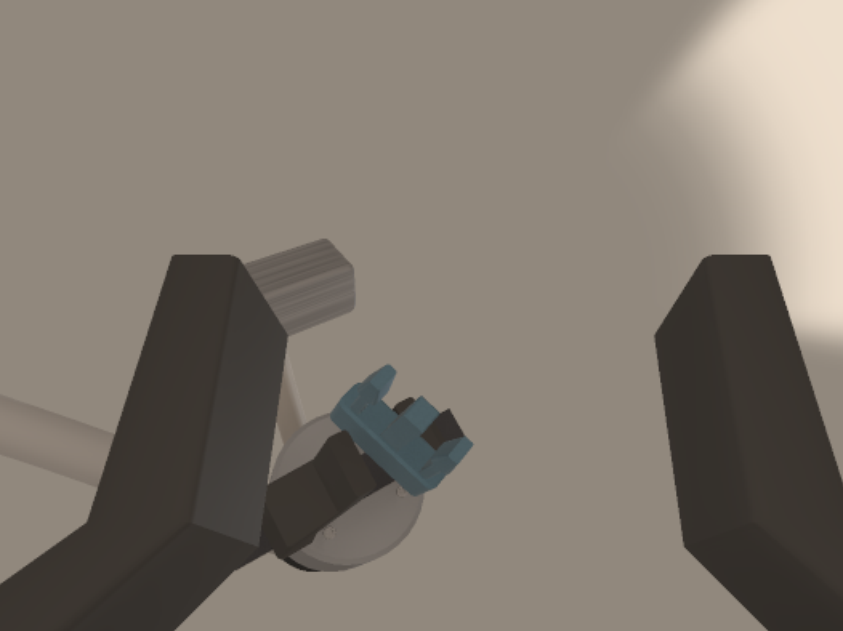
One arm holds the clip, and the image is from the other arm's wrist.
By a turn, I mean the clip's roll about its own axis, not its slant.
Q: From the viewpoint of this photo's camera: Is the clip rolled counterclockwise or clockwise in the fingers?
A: Counterclockwise
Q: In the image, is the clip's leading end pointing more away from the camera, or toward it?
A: Toward
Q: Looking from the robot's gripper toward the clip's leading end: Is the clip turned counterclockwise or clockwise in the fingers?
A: Clockwise
